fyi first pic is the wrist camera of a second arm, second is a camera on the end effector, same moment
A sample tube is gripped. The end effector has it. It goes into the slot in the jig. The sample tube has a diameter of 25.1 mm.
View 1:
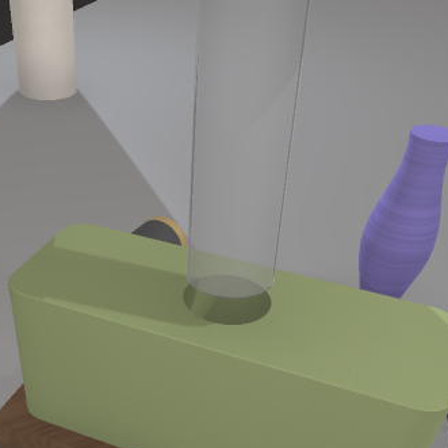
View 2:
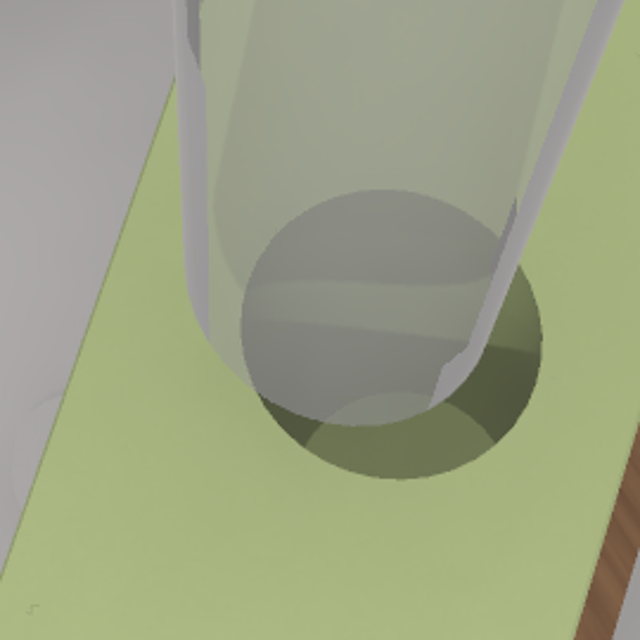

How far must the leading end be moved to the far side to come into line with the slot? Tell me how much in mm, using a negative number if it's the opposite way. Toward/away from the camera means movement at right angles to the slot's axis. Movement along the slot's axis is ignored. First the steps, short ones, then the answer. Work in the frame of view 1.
View 1: leading end at (230, 280), slot at (226, 298)
View 2: leading end at (343, 285), slot at (393, 333)
Let g be the gap along the axis, d the offset away from view 1's camera, and s the offset to the right in view 1
s ≈ 0.2 mm
In view 1 it looks 5.1 mm out along the axis: 0.83 g + 0.56 d = 5.1
In view 2 it looks -3.9 mm across the axis (right is positive): 0.99 d - 0.12 s = -3.9
Solving: g = 8.8 mm, d = -3.9 mm
Final answer: 3.9

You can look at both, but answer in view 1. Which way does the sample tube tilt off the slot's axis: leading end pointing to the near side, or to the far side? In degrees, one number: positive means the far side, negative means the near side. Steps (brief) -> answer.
If it were straight, the sample tube would be seen about 58° from end-on
It's seen about 66° from end-on
Its top leans 66 - 58 = 8° to the far side, so its leading end points to the near side
Final answer: -8

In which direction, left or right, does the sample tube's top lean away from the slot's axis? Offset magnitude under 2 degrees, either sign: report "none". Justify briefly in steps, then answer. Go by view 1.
Leading end at (230, 280)
50 mm back along its center line: (245, 89)
If it were straight, that would be at (255, 97)
The difference has a component of 10.9 px left
At about 4.24 px/mm, that's 10.9 / 4.24 = 2.6 mm
Its top leans asin(2.6 / 50) = 3° that way, so its leading end points right
Final answer: left
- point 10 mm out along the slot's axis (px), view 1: (230, 269)
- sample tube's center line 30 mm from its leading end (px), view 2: (383, 48)
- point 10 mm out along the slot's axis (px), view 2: (390, 281)
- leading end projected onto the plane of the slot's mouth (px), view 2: (349, 330)
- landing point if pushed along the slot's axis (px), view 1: (226, 305)

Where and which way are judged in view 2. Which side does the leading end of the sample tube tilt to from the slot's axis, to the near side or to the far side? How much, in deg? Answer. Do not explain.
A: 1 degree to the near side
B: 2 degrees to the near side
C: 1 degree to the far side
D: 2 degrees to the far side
B

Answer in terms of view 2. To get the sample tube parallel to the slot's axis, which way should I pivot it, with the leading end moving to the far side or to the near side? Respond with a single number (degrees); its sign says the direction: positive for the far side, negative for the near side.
2
